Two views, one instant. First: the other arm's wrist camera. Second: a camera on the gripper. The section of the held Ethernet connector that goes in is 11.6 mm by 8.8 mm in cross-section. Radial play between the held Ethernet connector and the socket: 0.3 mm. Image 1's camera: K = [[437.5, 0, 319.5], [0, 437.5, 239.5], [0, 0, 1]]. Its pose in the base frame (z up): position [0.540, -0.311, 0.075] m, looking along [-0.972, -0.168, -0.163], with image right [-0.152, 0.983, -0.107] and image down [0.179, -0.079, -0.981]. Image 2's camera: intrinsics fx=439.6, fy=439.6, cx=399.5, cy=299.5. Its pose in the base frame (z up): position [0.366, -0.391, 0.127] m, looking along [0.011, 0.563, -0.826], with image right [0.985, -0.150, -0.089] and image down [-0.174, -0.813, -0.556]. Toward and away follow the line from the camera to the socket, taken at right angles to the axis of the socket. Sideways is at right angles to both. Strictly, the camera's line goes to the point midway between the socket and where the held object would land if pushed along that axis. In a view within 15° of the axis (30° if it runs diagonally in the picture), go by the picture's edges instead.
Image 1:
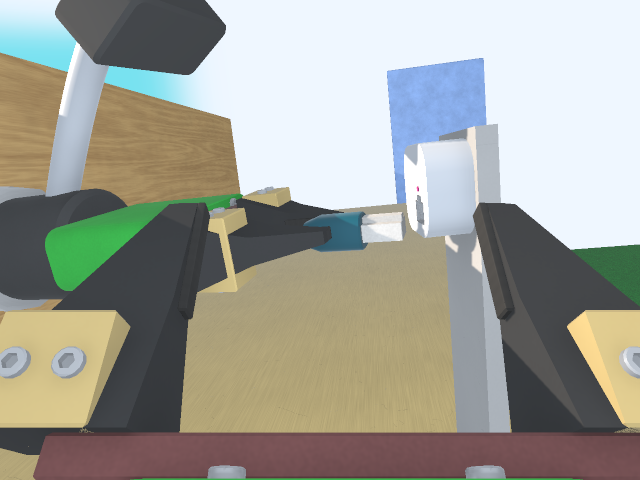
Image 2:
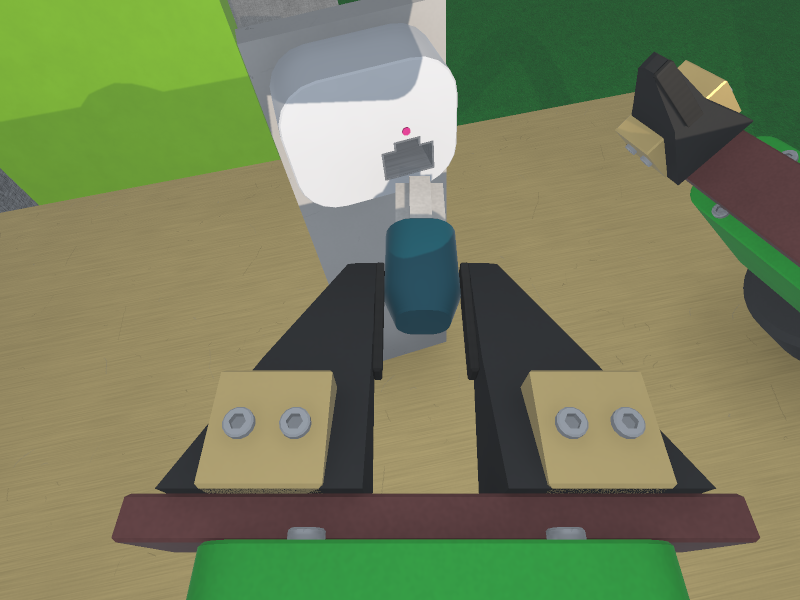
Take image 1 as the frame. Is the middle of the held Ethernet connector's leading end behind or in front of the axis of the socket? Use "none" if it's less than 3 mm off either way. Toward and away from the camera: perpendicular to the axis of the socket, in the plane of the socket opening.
none

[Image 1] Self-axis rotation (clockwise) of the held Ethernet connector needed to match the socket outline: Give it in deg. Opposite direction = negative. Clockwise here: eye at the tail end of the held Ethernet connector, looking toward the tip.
-5

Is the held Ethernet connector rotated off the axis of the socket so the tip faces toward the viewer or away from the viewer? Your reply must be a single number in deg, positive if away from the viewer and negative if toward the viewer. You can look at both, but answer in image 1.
-16

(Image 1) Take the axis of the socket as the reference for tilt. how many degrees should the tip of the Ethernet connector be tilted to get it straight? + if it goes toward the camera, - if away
-16°

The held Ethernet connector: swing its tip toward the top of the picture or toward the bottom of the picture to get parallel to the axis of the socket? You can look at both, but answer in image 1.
up

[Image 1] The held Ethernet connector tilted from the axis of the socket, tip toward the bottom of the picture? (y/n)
yes

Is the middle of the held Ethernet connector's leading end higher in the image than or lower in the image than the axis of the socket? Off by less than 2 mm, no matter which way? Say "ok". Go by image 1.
lower

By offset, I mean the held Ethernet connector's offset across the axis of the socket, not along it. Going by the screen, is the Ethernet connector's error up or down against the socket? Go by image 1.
The error is down on the screen.
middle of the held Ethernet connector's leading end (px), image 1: (403, 227)
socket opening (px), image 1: (420, 212)
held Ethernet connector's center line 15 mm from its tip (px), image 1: (364, 230)
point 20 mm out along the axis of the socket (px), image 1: (366, 217)
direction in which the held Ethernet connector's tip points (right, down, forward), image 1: [0.95, -0.06, -0.31]
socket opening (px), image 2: (408, 161)
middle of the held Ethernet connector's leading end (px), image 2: (418, 192)
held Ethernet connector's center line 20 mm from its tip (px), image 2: (420, 254)
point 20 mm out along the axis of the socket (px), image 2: (434, 214)
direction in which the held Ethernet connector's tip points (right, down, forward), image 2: [0.00, -0.83, 0.55]
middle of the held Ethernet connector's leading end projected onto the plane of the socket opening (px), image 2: (411, 176)
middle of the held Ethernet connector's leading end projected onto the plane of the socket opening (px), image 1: (421, 225)

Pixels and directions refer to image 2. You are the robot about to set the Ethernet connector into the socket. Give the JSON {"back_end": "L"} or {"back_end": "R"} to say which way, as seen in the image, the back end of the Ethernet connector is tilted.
{"back_end": "L"}

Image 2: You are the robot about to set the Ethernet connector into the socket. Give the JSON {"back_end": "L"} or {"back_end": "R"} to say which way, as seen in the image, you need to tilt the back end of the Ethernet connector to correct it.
{"back_end": "R"}
